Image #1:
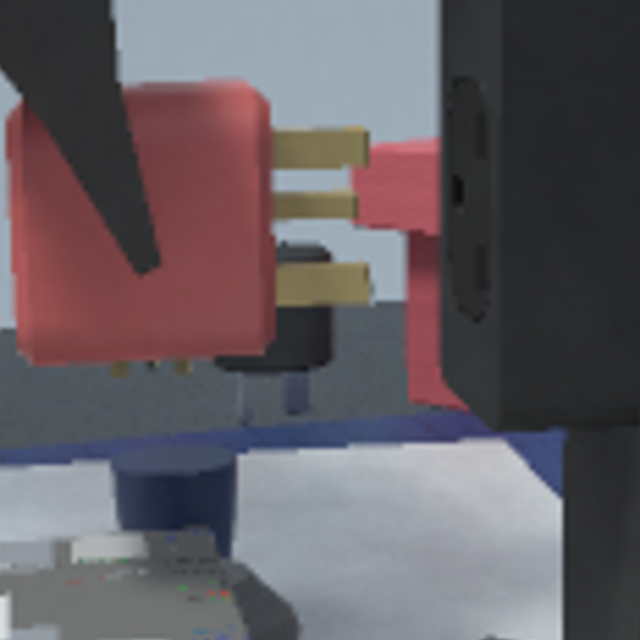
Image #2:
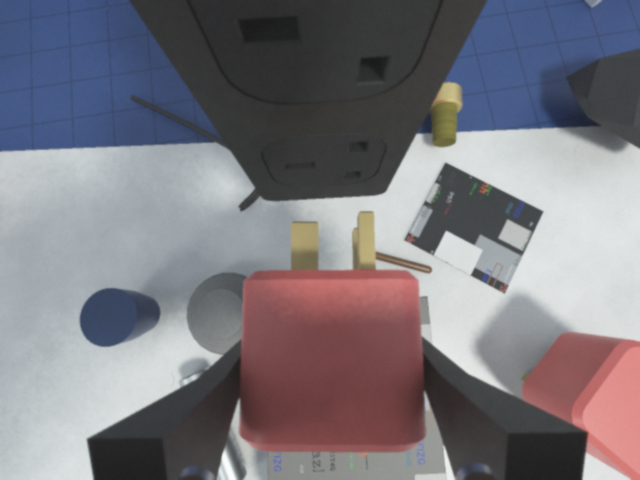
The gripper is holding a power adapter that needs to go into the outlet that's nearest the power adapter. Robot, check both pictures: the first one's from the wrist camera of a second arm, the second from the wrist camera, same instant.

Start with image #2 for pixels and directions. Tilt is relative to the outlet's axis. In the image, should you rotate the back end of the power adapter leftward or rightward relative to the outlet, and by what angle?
Rightward, 2.7°
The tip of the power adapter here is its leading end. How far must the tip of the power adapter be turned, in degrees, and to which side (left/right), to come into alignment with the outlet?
2.7 degrees, left
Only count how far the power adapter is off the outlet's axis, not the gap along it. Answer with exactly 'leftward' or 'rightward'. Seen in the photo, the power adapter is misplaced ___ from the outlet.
rightward
